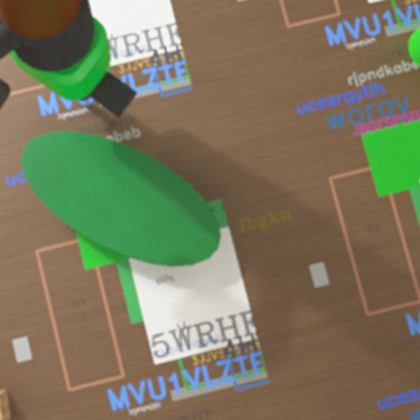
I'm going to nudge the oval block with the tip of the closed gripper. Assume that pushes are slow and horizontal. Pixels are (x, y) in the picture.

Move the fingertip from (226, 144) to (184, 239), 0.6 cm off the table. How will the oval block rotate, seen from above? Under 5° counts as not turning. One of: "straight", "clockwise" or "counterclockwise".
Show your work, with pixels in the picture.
In the picture, it goes mostly down.
The center of mass is at (121, 199).
The push's line passes right of the center of mass.
Pushing down, right of the center of mass, turns it clockwise.
Answer: clockwise
